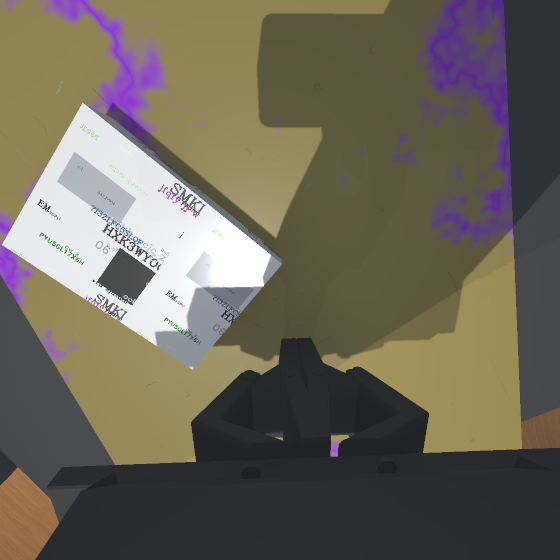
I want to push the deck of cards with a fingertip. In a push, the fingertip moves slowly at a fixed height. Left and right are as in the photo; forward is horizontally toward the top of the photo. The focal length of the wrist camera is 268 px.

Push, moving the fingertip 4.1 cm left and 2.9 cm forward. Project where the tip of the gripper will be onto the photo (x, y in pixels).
[209, 304]

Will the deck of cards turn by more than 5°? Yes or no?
No

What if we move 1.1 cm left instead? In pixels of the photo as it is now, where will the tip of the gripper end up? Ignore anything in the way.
[273, 359]

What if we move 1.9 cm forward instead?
[297, 323]

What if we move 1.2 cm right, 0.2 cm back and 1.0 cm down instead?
[317, 352]

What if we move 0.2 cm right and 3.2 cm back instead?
[300, 411]
